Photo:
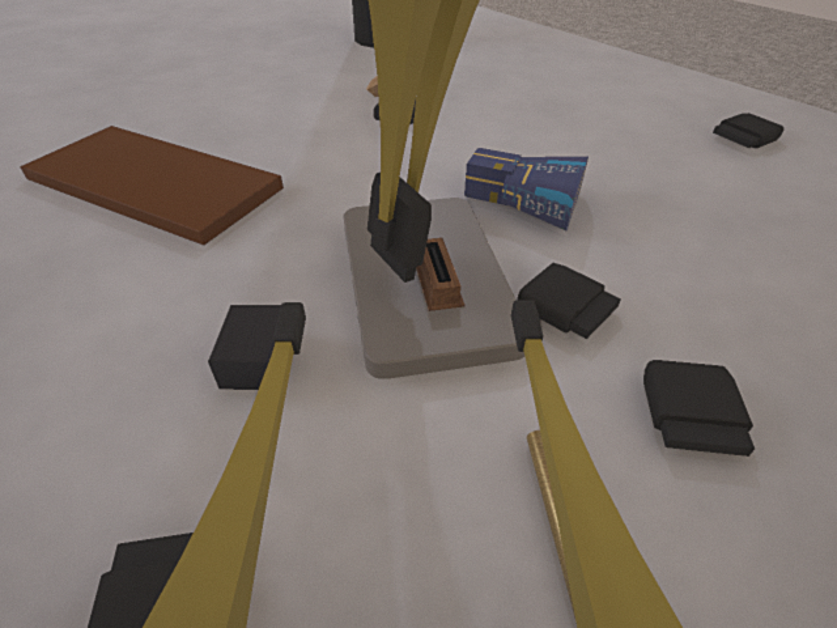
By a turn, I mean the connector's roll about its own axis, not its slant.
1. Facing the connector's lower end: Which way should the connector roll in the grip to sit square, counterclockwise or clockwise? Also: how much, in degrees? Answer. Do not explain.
Clockwise, 27°

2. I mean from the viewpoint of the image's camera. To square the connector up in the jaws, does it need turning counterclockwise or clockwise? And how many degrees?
Counterclockwise, 27°
